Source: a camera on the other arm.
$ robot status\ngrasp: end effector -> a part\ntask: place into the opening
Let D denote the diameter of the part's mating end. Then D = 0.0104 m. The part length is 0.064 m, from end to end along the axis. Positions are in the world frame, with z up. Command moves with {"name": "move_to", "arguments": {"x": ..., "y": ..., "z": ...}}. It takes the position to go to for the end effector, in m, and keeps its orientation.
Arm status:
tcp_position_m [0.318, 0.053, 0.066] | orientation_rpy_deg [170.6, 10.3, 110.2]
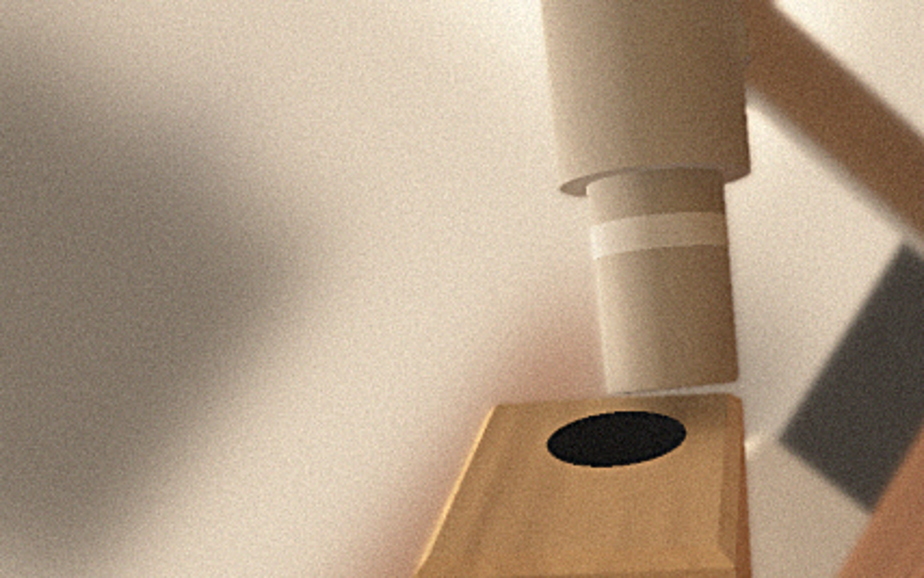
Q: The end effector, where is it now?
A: [0.318, 0.053, 0.066]
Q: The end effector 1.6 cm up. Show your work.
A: Now at [0.318, 0.053, 0.066]
Move by [0.000, 0.000, 0.016]
x: 0.318 + 0.000 = 0.318
y: 0.053 + 0.000 = 0.053
z: 0.066 + 0.016 = 0.082
Answer: {"name": "move_to", "arguments": {"x": 0.318, "y": 0.053, "z": 0.082}}
